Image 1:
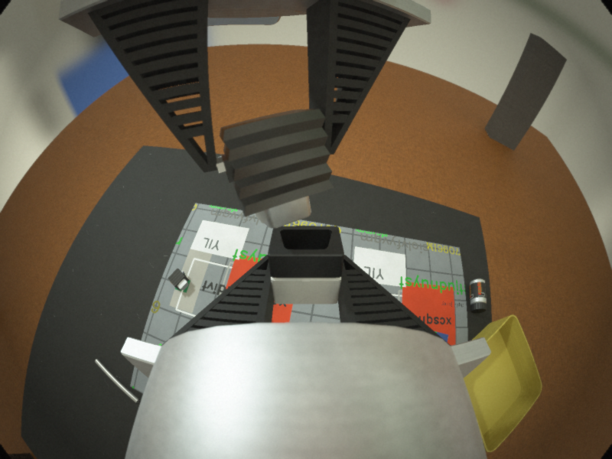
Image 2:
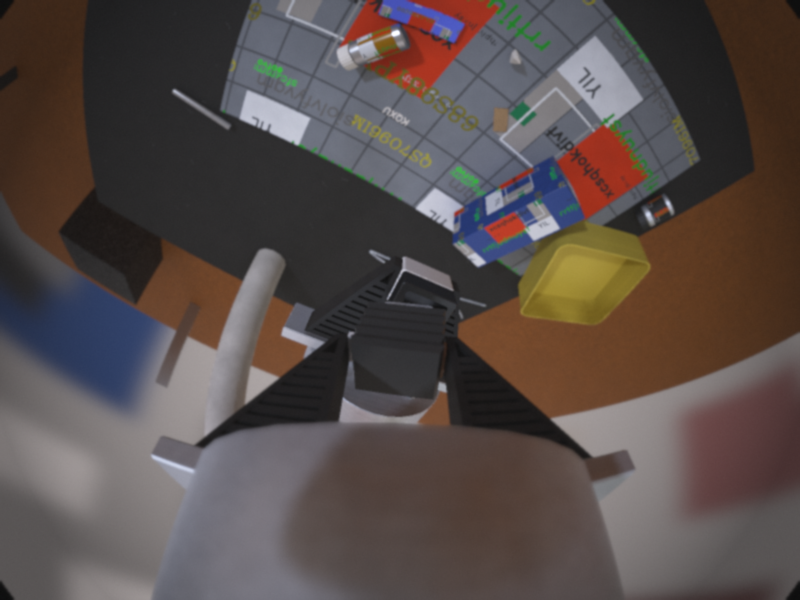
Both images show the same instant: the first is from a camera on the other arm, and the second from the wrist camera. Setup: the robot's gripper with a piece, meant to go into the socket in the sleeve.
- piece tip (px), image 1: (286, 215)
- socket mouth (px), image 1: (305, 238)
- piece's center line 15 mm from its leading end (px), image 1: (276, 169)
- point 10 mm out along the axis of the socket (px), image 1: (305, 211)
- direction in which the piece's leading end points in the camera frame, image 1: [0.15, 0.83, 0.53]
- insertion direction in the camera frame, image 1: [0.00, 0.84, 0.54]
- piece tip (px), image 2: (408, 316)
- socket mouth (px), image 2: (421, 310)
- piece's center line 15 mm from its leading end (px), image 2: (402, 341)
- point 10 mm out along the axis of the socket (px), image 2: (423, 326)
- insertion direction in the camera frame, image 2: [0.01, -0.53, 0.85]
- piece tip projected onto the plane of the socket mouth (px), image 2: (408, 303)
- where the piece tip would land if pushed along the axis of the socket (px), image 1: (287, 237)
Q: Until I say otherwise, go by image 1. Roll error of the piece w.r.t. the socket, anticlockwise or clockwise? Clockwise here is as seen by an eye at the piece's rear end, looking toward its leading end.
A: anticlockwise
